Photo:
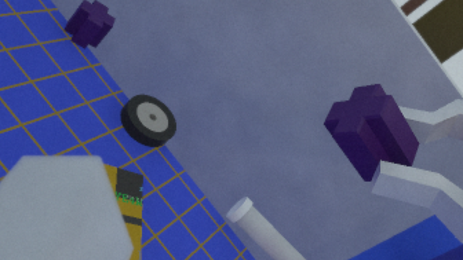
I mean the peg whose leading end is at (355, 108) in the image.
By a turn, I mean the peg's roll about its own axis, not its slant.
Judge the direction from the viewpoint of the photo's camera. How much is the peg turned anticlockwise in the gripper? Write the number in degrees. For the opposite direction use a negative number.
-18
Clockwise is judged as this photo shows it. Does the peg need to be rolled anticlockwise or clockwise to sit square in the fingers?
anticlockwise
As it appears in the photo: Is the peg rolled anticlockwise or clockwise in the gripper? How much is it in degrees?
18 degrees clockwise
